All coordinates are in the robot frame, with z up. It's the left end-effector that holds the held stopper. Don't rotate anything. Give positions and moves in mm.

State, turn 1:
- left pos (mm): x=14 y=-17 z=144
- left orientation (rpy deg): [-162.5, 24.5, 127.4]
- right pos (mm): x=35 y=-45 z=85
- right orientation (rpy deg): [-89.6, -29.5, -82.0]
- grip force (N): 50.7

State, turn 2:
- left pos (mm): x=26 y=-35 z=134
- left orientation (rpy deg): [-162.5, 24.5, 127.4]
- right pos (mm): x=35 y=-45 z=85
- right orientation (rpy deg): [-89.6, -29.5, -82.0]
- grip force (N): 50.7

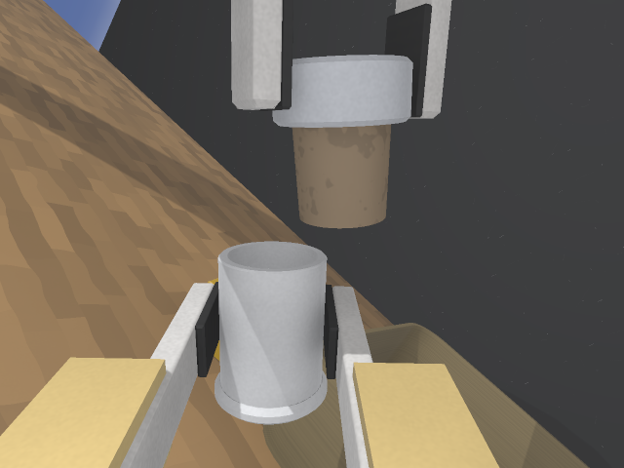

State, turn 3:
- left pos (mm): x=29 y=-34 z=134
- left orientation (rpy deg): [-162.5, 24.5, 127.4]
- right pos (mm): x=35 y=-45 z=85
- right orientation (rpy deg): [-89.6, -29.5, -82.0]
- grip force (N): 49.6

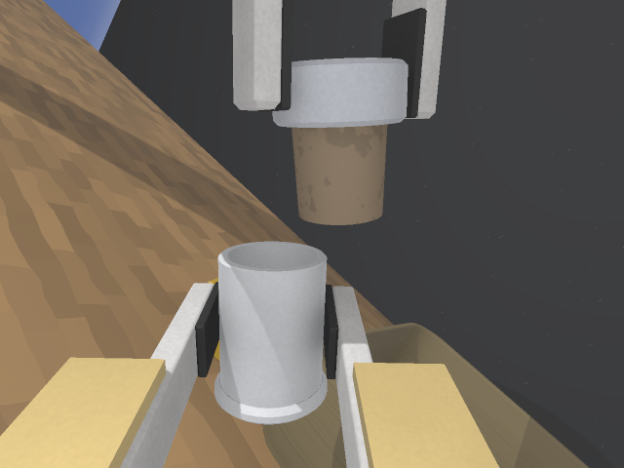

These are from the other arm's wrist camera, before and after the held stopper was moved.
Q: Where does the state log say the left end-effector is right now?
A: x=29 y=-34 z=134
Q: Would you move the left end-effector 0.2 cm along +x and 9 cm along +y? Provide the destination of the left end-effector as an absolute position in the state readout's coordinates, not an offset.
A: x=31 y=56 z=134
